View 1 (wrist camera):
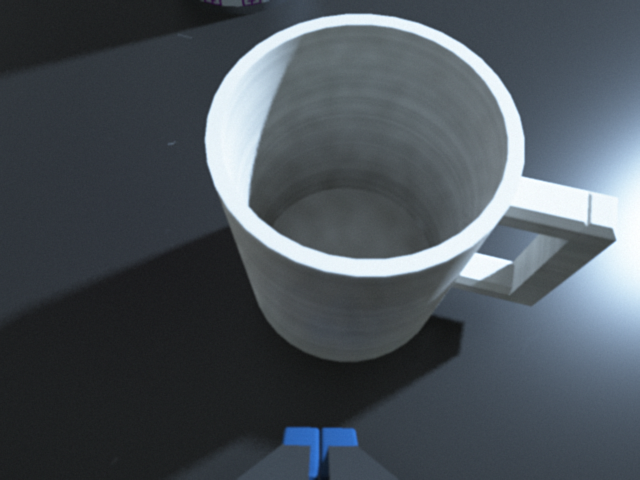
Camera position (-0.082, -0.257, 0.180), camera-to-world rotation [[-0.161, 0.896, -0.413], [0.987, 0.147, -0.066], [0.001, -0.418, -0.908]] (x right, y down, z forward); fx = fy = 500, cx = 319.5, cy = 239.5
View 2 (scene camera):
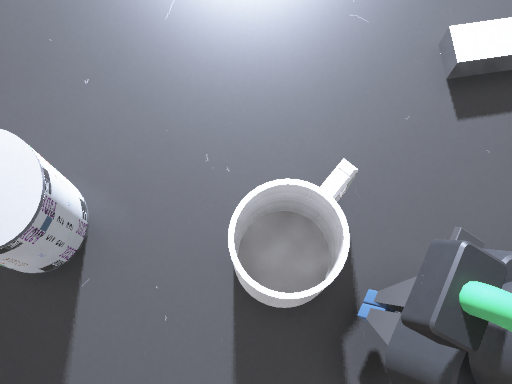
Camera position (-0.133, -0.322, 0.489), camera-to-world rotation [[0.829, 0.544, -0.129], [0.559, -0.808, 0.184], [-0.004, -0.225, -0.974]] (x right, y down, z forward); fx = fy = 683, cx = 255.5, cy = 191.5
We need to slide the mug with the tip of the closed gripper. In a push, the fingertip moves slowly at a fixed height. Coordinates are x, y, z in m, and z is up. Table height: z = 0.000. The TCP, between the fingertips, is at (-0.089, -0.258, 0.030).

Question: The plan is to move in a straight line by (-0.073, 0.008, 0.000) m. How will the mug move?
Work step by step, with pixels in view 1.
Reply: The push goes from (319, 442) to (377, 215).
In view 1, it goes mostly up.
The center of mass is at (370, 228). Projected to the push's height, it's at (368, 238).
The push's line passes through the center of mass.
Pushing up, through the center of mass, slides it with almost no turn.
Answer: It slides along with almost no turn.

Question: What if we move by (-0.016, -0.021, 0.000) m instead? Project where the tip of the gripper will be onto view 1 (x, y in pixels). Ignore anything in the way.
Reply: (258, 371)
